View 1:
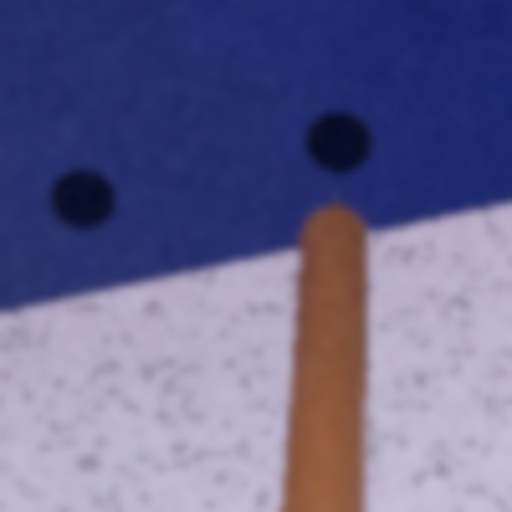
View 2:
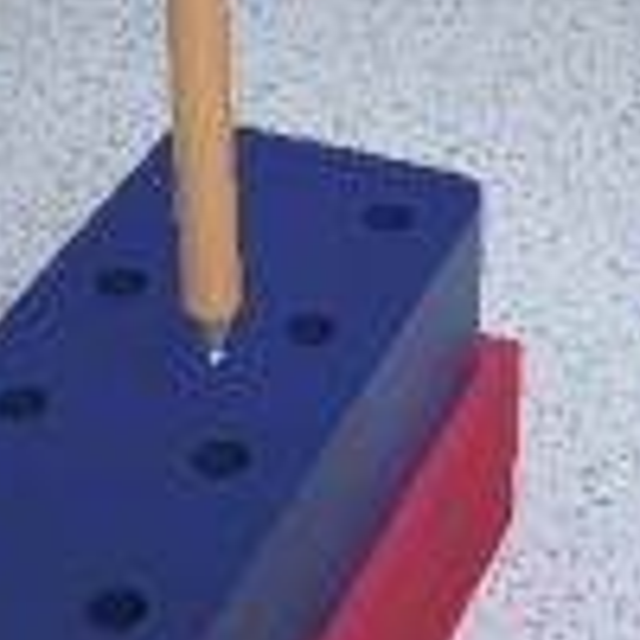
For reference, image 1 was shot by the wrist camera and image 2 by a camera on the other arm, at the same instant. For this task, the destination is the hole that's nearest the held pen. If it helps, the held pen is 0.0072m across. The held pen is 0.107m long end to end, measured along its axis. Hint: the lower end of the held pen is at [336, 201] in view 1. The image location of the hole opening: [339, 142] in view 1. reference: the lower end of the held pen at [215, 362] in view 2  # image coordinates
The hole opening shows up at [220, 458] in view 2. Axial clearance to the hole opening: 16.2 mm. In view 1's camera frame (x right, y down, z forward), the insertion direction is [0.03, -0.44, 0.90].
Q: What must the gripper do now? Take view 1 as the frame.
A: It's lined up and straight, so push it straight in.
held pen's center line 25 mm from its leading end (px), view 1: [332, 305]
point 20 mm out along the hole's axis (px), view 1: [335, 216]
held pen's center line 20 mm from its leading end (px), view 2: [207, 233]
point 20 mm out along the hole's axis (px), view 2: [213, 339]
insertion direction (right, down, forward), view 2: [-0.03, 0.83, 0.55]
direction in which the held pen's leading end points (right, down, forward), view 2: [-0.03, 0.83, 0.55]
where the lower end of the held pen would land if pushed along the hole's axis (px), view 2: [220, 458]
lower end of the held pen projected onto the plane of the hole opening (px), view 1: [339, 142]
